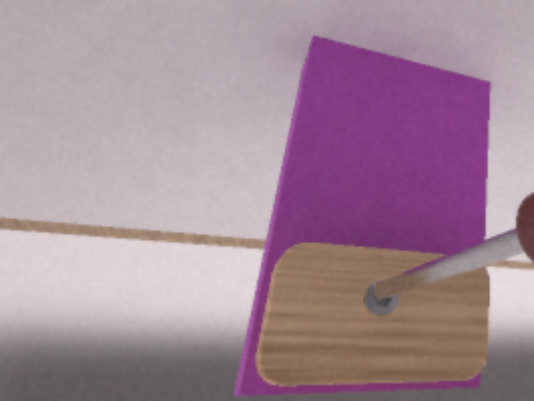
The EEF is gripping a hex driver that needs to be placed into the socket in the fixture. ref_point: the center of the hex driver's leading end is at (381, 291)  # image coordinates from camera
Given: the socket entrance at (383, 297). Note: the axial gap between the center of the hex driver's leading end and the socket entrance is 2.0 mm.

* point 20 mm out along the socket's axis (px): (402, 287)
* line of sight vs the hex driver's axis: 27 deg
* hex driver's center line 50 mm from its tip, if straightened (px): (438, 260)

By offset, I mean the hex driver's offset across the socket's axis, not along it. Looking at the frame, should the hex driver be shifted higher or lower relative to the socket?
Lower
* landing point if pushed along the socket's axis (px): (379, 292)

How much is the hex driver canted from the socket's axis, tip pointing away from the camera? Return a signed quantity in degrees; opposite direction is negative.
-11
